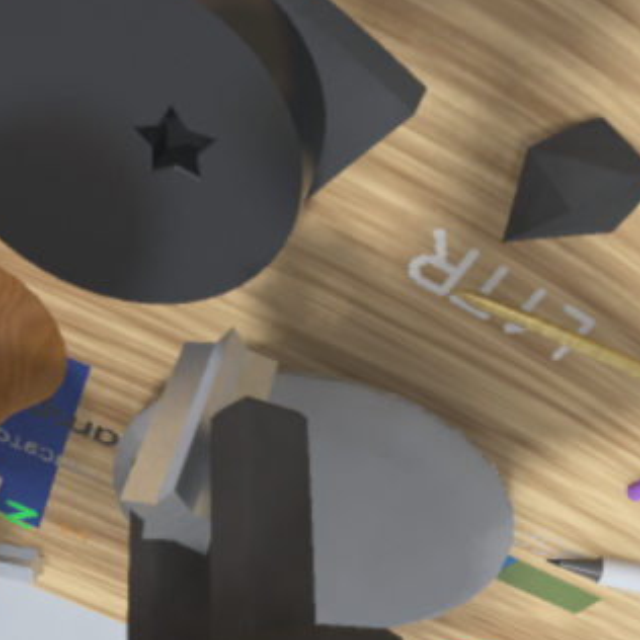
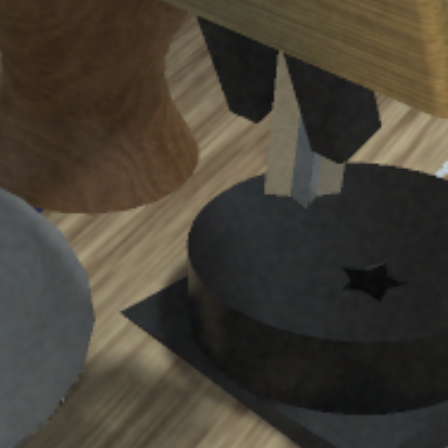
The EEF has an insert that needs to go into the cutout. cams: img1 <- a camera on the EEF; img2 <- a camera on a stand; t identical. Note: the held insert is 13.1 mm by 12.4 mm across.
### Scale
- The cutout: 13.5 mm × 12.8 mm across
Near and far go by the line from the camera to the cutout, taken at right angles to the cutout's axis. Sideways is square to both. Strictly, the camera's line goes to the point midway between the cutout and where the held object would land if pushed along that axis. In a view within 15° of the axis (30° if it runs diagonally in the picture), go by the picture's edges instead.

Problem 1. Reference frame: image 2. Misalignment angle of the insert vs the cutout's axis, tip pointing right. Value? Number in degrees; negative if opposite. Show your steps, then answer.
Tip at (300, 186)
10 mm back along its center line: (307, 133)
If it were straight, that would be at (303, 131)
The difference has a component of 4.1 px right
At about 6.13 px/mm, that's 4.1 / 6.13 = 0.7 mm
Its back end leans asin(0.7 / 10) = 4° that way, so its tip points left
Answer: -4
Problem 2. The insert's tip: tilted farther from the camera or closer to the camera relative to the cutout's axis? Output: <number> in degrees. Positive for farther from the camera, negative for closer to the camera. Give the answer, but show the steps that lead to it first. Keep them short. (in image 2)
If it were straight, the insert would be seen about 61° from end-on
It's seen about 58° from end-on
Its back end leans 61 - 58 = 3° closer to the camera, so its tip points farther from the camera
Answer: 3
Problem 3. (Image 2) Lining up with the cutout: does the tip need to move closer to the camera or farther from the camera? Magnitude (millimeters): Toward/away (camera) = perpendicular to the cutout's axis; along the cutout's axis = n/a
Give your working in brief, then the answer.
Image 2: tip at (300, 186), cutout at (370, 280)
Image 1: tip at (230, 362), cutout at (172, 145)
Let g be the gap along the axis, d the offset away from image 2's camera, and s the offset to the right in image 2
s ≈ -14.0 mm
In image 2 it looks 14.8 mm out along the axis: 0.84 g + 0.55 d + 0.02 s = 14.8
In image 1 it looks 22.8 mm across the axis (right is positive): -0.84 d - 0.55 s = 22.8
Solving: g = 29.7 mm, d = -18.0 mm
Answer: farther, 18.0 mm
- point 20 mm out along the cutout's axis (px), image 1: (122, 220)
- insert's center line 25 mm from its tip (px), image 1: (178, 509)
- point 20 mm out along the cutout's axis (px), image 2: (380, 189)
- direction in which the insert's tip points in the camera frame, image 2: [-0.04, 0.71, 0.71]
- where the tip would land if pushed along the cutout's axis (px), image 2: (292, 328)
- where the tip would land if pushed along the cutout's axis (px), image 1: (284, 231)
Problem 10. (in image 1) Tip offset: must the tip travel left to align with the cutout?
yes
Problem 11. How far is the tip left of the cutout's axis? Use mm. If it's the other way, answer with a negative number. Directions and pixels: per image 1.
-22.2
